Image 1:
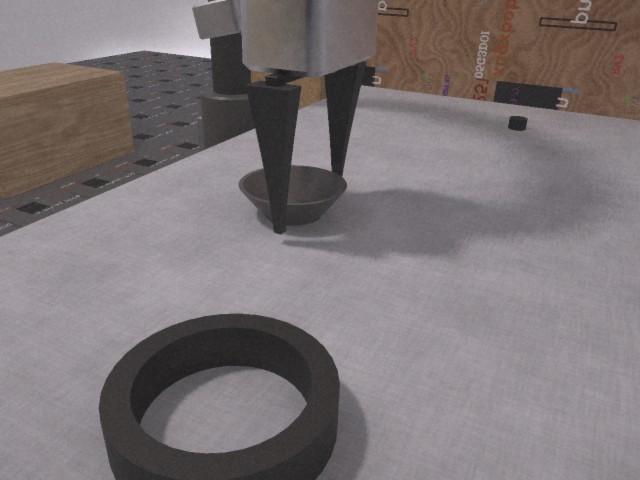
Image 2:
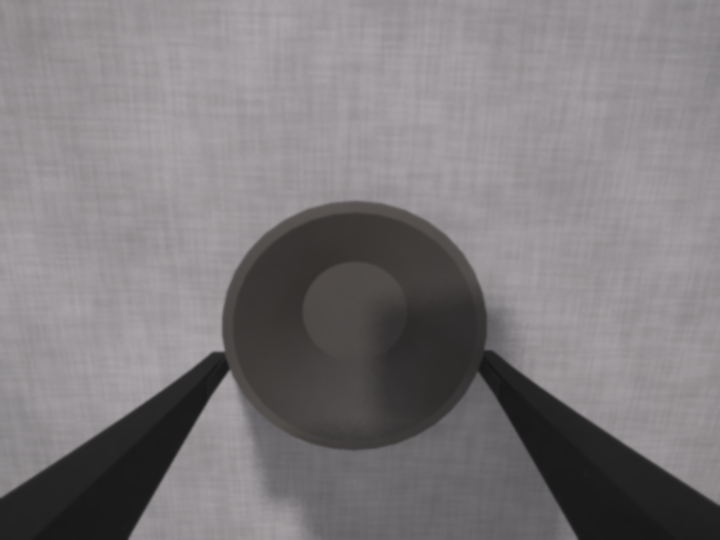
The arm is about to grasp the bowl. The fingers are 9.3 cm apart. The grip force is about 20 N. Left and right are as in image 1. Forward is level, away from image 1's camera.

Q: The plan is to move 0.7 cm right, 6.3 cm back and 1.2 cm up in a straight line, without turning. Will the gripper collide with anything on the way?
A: Yes.
